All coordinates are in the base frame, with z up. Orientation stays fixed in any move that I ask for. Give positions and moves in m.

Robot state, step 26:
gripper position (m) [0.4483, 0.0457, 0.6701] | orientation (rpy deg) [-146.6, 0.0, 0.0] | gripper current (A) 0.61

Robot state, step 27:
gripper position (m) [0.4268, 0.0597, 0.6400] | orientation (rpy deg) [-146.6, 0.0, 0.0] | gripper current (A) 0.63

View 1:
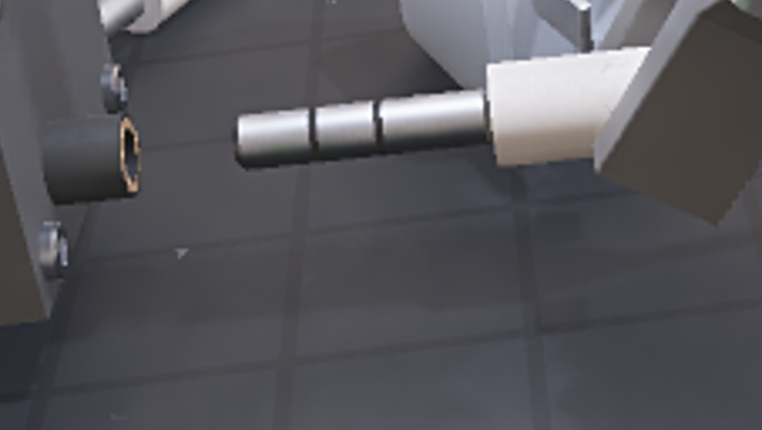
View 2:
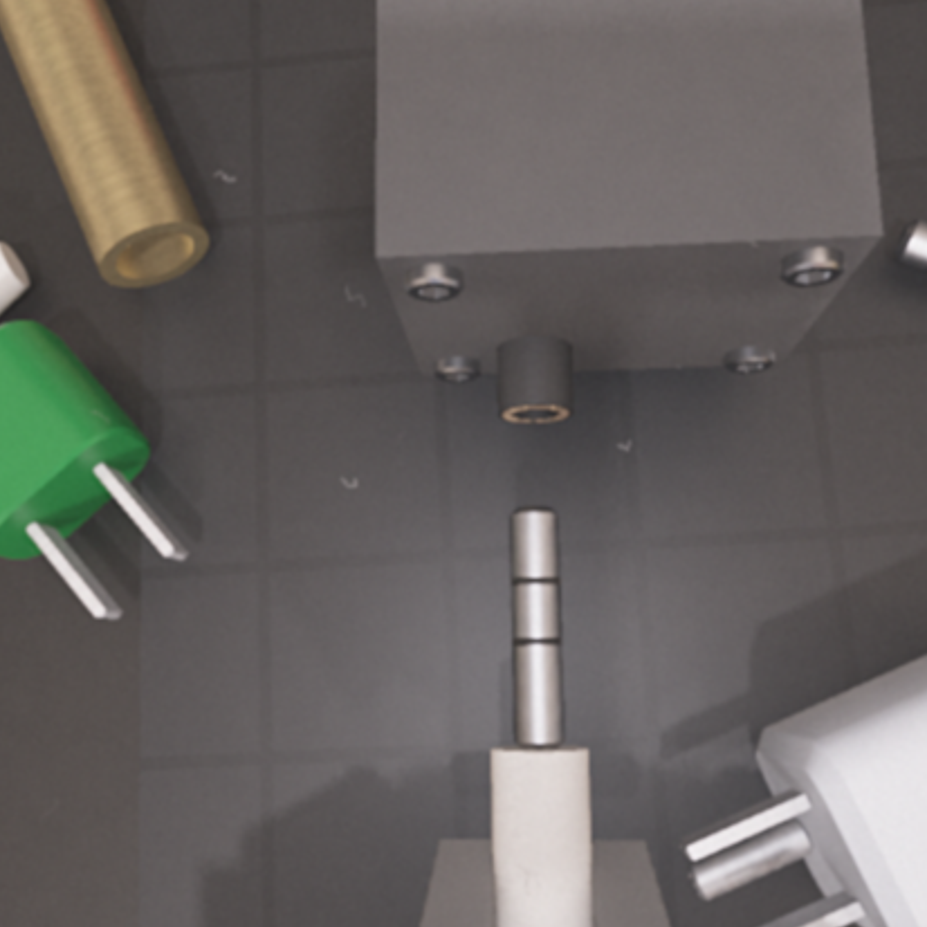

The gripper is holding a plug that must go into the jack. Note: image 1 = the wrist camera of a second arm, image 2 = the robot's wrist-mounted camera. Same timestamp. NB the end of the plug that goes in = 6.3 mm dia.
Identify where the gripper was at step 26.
[0.4483, 0.0457, 0.6701]

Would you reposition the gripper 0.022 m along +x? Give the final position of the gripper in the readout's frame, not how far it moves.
[0.4488, 0.0597, 0.6400]
